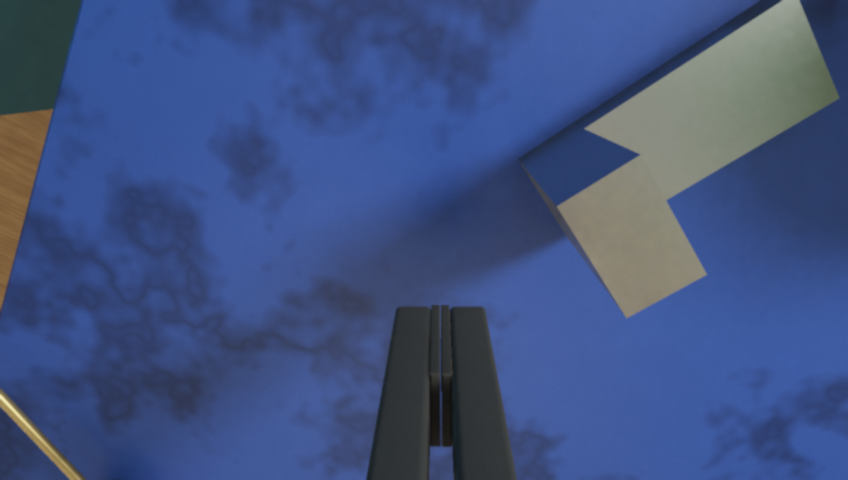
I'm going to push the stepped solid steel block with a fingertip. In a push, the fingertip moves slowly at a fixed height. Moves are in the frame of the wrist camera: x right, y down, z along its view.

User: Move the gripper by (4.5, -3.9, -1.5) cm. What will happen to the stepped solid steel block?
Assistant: It slides, and turns clockwise by about 15° (seen from above).
